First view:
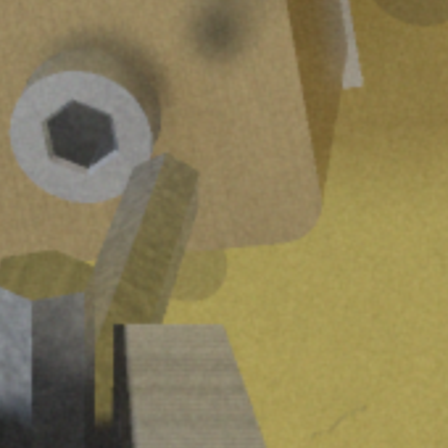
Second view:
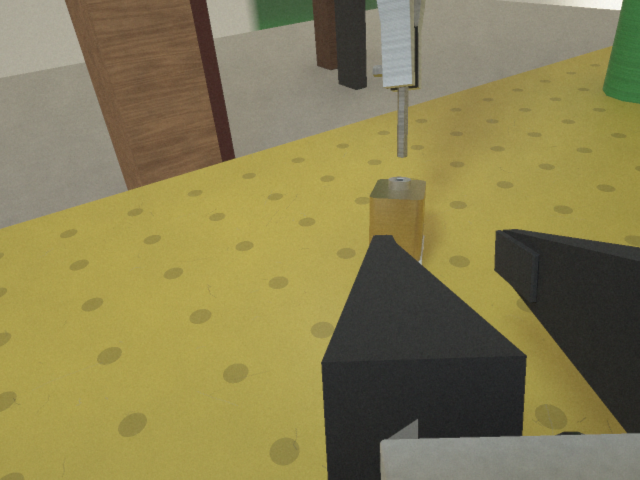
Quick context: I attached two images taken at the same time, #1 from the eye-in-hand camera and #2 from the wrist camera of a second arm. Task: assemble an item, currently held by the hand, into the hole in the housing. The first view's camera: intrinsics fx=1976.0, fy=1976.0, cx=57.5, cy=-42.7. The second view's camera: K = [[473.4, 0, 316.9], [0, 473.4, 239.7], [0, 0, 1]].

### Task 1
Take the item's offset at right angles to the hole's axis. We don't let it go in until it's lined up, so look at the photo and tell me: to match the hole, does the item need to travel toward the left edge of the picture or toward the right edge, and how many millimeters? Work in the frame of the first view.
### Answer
Toward the left edge, 8 mm
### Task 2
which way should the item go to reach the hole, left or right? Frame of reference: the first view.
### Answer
left
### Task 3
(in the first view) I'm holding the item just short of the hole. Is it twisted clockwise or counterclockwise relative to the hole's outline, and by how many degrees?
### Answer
Clockwise, 11 degrees.
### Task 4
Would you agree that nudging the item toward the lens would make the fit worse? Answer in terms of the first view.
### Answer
Yes
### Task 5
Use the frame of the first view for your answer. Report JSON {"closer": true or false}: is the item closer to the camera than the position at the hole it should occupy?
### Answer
{"closer": true}
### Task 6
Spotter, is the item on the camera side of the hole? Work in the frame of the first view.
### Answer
Yes
